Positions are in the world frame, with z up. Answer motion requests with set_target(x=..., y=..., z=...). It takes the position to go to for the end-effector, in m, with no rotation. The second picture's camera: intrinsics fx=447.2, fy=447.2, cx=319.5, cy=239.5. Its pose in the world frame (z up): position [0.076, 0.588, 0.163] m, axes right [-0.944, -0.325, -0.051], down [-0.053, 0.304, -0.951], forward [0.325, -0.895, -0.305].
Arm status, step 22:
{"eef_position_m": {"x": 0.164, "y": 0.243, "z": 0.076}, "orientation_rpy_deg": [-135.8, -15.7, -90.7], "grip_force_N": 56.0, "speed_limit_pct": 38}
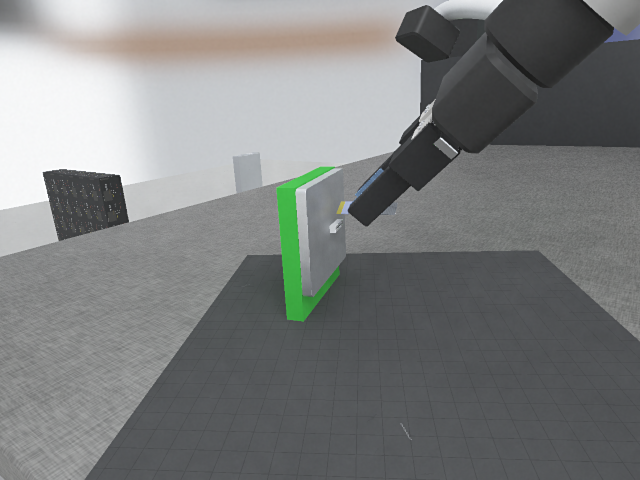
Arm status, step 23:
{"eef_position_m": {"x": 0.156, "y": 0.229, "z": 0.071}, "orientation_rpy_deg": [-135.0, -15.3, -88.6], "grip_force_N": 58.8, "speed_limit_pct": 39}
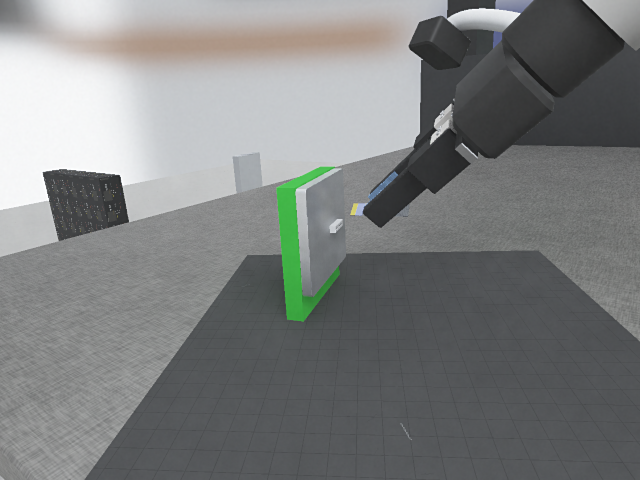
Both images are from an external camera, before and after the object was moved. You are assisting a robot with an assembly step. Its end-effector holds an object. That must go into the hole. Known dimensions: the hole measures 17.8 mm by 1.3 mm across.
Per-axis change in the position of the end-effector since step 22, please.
{"x": -0.008, "y": -0.014, "z": -0.005}
